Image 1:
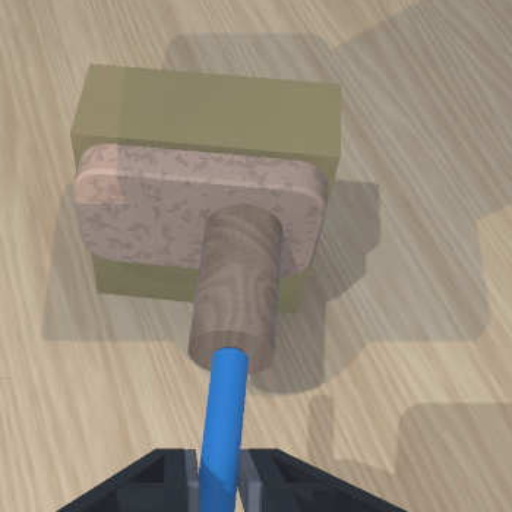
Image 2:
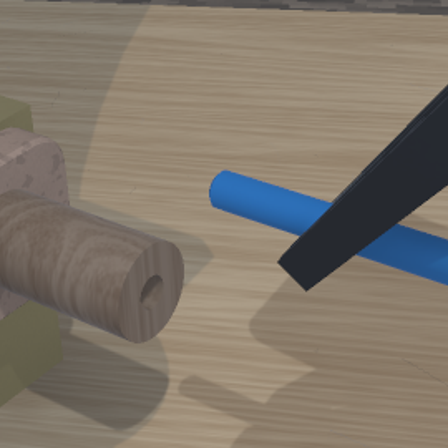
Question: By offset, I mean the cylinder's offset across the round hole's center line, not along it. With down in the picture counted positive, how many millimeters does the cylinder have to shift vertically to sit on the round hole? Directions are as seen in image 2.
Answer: 19.8 mm

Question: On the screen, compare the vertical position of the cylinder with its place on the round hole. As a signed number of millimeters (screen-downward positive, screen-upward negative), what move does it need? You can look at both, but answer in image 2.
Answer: +19.8 mm

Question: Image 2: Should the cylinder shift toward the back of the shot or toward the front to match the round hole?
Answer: Toward the back
